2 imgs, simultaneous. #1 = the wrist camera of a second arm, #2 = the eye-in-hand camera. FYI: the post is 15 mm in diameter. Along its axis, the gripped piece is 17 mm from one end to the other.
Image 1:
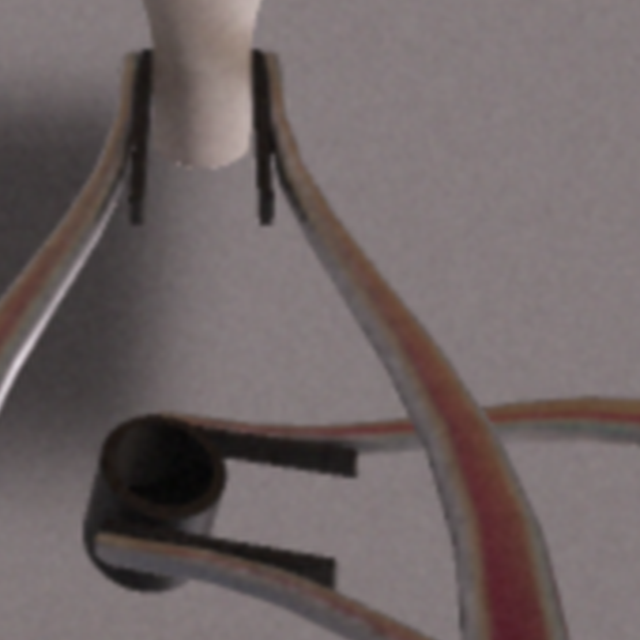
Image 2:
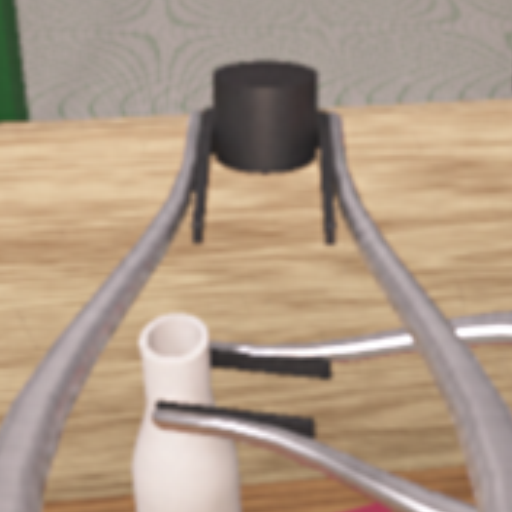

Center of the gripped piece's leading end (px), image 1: (164, 463)
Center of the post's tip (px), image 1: (201, 143)
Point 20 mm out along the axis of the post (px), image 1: (202, 248)
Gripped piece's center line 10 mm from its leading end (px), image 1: (152, 507)
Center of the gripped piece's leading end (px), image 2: (265, 156)
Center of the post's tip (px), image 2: (174, 337)
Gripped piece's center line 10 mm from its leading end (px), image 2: (265, 107)
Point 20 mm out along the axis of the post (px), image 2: (167, 265)
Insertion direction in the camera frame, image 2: [0.02, 0.88, 0.47]
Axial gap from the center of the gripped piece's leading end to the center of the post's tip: 46 mm
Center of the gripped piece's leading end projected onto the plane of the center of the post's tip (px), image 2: (269, 334)
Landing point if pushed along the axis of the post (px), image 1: (159, 216)
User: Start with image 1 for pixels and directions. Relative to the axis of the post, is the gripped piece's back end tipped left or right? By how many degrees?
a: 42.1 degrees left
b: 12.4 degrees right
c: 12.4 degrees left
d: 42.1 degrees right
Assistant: c
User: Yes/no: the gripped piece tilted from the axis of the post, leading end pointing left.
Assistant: No
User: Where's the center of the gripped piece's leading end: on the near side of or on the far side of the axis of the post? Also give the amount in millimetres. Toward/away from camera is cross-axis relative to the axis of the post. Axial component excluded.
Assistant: 20 mm to the near side
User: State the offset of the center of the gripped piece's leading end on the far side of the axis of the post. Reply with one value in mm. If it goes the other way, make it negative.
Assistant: -20
